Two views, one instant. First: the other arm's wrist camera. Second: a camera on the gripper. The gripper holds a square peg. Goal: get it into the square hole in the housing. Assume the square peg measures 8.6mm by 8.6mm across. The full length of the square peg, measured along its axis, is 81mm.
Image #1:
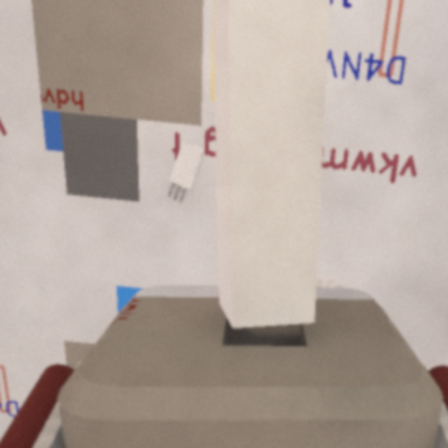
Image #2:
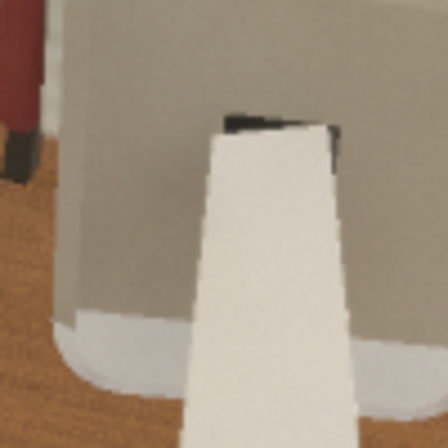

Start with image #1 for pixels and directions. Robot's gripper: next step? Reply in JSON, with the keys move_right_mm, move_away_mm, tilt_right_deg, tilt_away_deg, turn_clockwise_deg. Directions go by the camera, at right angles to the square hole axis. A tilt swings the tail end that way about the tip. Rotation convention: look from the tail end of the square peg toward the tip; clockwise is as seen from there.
{"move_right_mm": 0.0, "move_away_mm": 0.0, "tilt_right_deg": 0, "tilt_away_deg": 0, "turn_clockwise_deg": 13}
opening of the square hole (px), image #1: [264, 331]
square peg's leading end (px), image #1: [264, 312]
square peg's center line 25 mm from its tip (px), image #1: [267, 51]
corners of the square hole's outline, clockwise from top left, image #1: [226, 318], [301, 319], [307, 346], [221, 345]
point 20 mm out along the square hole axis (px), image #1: [266, 136]
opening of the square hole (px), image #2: [277, 175]
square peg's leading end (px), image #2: [277, 185]
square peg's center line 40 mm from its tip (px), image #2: [278, 421]
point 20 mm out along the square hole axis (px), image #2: [277, 271]
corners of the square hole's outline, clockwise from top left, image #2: [225, 112], [340, 126], [327, 235], [215, 223]
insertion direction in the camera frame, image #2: [-0.07, -0.51, 0.86]
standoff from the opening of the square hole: 2 mm
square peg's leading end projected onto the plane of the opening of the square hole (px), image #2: [277, 176]
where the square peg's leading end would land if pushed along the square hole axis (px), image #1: [264, 331]
